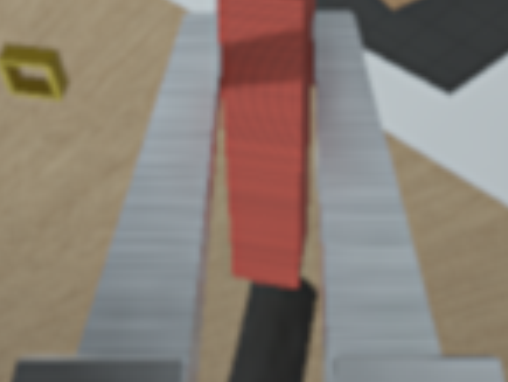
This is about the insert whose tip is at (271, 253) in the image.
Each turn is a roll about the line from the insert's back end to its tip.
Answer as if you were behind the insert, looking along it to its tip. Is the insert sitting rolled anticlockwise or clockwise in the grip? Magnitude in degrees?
clockwise, 10°
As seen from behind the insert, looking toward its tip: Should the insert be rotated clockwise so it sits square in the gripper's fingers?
no
